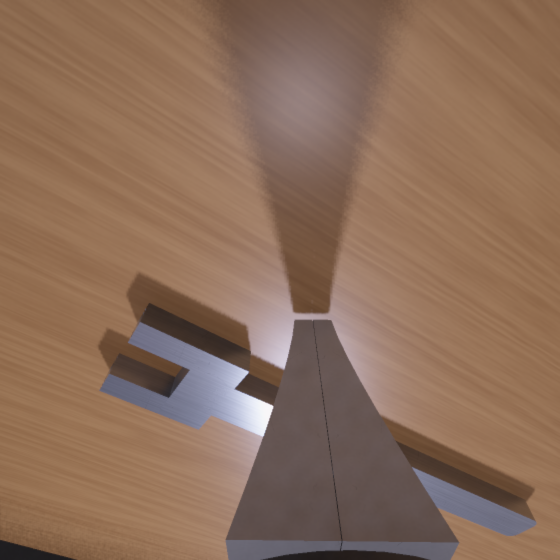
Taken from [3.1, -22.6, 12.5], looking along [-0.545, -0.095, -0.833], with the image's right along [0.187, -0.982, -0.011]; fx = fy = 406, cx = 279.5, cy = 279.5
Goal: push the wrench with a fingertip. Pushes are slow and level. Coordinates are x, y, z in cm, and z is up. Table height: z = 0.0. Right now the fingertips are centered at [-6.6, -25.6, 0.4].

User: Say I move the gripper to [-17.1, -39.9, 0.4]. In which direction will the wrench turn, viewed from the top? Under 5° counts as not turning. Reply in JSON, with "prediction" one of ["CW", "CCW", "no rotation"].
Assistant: {"prediction": "no rotation"}
